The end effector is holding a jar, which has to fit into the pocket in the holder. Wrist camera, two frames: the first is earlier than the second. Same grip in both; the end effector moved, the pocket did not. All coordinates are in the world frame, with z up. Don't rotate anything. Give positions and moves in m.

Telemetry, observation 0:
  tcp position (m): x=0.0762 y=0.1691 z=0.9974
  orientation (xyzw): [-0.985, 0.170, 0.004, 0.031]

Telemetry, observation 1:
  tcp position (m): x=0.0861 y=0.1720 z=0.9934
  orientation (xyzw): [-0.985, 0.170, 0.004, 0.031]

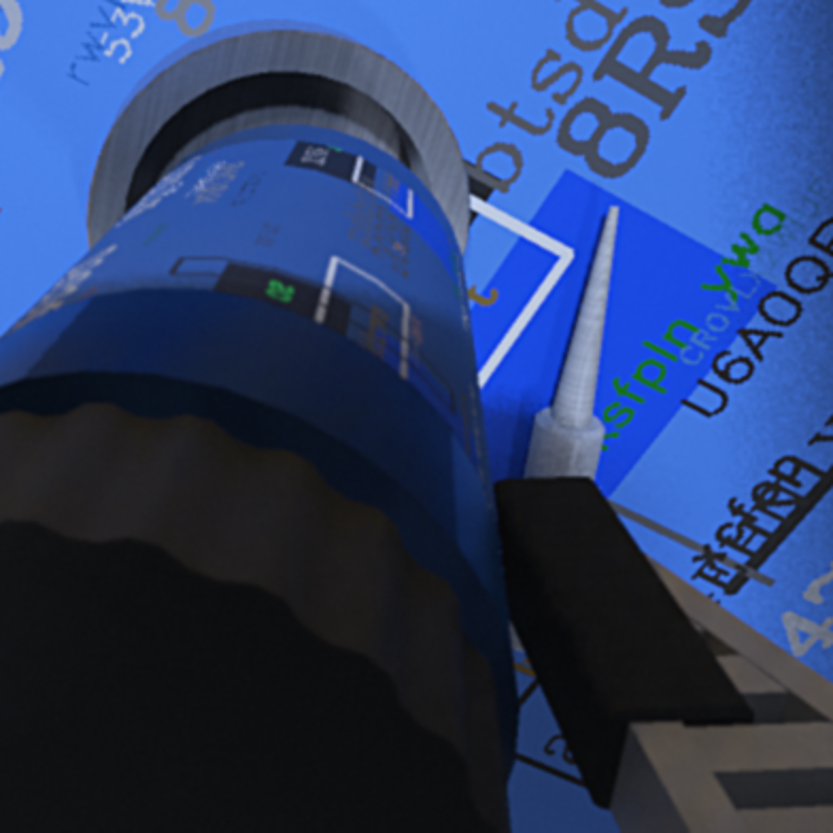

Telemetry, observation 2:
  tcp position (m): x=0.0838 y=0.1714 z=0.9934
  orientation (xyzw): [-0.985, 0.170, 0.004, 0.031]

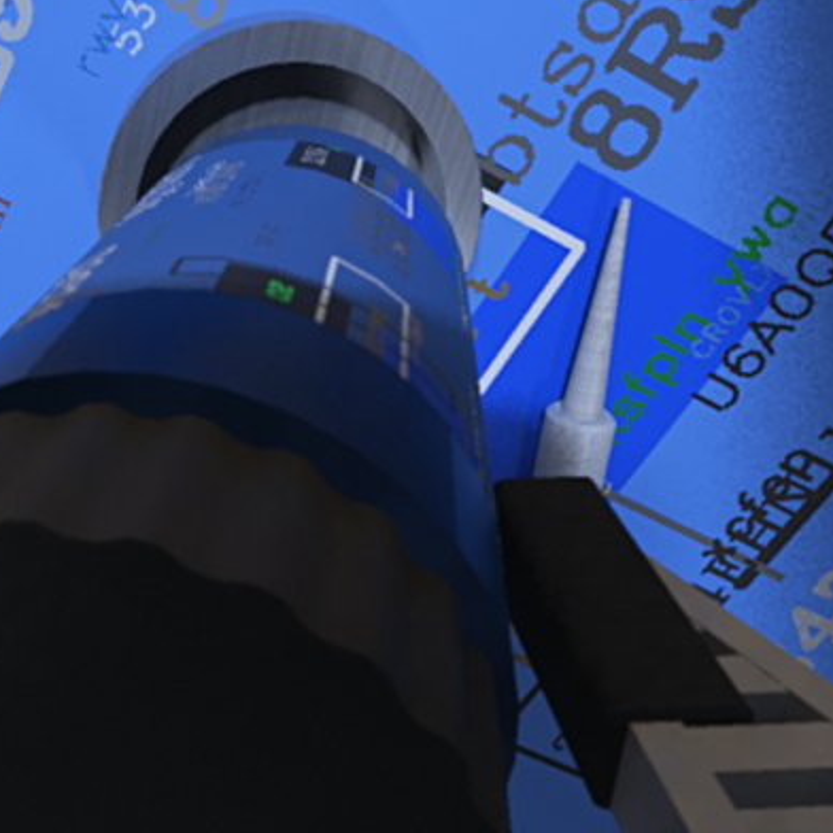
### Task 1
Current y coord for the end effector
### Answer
0.1714 m

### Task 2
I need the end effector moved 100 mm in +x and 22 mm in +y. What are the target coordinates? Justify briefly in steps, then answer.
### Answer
Now at x=0.0838 y=0.1714 z=0.9934
Move by x=0.1000 y=0.0220 z=0.0000
x: 0.0838 + 0.1000 = 0.1838
y: 0.1714 + 0.0220 = 0.1934
z: 0.9934 + 0.0000 = 0.9934
Answer: x=0.1838 y=0.1934 z=0.9934

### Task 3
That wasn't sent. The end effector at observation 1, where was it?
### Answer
x=0.0861 y=0.1720 z=0.9934

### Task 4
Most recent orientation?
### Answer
[-0.985, 0.170, 0.004, 0.031]
